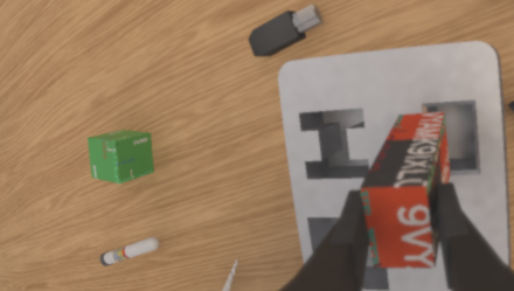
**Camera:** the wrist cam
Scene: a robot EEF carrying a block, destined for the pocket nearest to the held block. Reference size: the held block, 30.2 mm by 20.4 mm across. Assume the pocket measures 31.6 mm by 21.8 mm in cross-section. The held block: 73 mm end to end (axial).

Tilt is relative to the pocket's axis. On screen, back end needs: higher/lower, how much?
Higher, 10°
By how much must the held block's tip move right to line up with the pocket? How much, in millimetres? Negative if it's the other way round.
+10.4
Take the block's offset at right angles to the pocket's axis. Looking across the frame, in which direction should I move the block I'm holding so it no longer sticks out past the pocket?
To the right.
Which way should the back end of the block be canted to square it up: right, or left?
It should be canted left.
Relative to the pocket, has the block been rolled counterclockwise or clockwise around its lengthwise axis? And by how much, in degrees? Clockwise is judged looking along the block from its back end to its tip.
clockwise, 1°
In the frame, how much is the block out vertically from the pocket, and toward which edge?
1.1 mm, toward the bottom edge
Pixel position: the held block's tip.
(425, 144)
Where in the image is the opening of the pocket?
(451, 139)
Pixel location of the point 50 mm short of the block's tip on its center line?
(409, 195)
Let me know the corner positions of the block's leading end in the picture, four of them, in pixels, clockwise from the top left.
(399, 114), (444, 111), (450, 174), (406, 175)
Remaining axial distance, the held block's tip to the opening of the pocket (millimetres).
Unclear when looking along the axis: probably 0 to 19 mm. A side view would settle it.
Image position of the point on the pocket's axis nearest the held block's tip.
(447, 143)
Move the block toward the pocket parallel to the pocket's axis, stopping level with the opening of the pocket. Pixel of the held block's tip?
(429, 140)
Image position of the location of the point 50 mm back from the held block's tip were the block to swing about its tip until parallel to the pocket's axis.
(397, 171)
